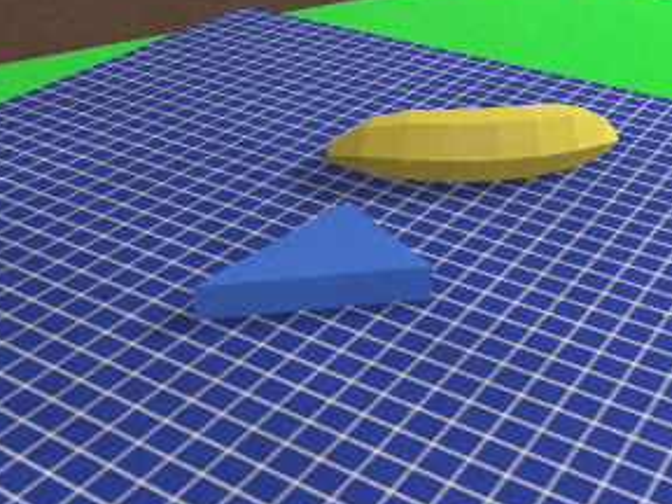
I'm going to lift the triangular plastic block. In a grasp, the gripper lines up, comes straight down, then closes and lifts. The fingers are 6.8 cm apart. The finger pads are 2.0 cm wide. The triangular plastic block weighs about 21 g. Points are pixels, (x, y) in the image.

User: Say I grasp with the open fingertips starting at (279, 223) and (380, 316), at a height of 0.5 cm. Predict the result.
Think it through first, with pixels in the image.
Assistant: Way in: clear.
The fingers overlap it by 0.7 cm from their tips.
Width at the pads: 4.2 cm
Once gripped, the pads press on it about 20° from head-on.
Weight: about 21 g
Center of mass: (326, 265), 0.1 cm horizontally from the middle of where it's gripped
The pads can hold that.
Answer: It's held firmly, and lifts cleanly.
